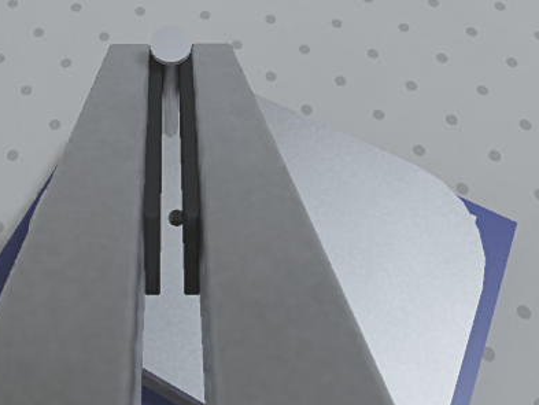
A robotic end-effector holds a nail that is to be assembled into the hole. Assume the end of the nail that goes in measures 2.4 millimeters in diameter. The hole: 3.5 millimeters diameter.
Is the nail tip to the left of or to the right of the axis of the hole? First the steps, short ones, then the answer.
Bottom at (170, 137), hole at (176, 217)
Gap along the axis ≈ 38.2 mm
Pushed straight in, it lands at (171, 221)
Its miss has a component of 5.5 px to the left
Scale that way ≈ 4.97 px/mm
Offset = 5.5 / 4.97 = 1.1 mm
=> Left
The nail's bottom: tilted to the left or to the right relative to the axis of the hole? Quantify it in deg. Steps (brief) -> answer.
Bottom at (170, 137)
30 mm back along its center line: (170, 55)
If it were straight, that would be at (169, 37)
The difference has a component of 0.9 px to the right
At about 7.56 px/mm, that's 0.9 / 7.56 = 0.1 mm
Its rear end leans asin(0.1 / 30) = 0° that way
=> 0 degrees
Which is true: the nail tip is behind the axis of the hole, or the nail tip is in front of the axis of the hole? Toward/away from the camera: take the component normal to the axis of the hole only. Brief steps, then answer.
Bottom at (170, 137), hole at (176, 217)
Gap along the axis ≈ 38.2 mm
Pushed straight in, it lands at (171, 221)
Its miss has a component of 4.0 px toward the viewer
Scale that way ≈ 4.9 px/mm
Offset = 4.0 / 4.9 = 0.8 mm
=> In front
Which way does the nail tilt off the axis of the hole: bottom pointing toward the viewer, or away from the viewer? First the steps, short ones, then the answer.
If it were straight, the nail would be seen about 26° from end-on
It's seen about 21° from end-on
Its rear end leans 26 - 21 = 5° toward the viewer, so its bottom points away from the viewer
=> Away
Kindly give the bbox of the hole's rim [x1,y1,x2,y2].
[168, 209, 185, 226]
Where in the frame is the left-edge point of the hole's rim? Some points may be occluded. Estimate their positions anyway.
(168, 217)
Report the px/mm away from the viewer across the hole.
4.9
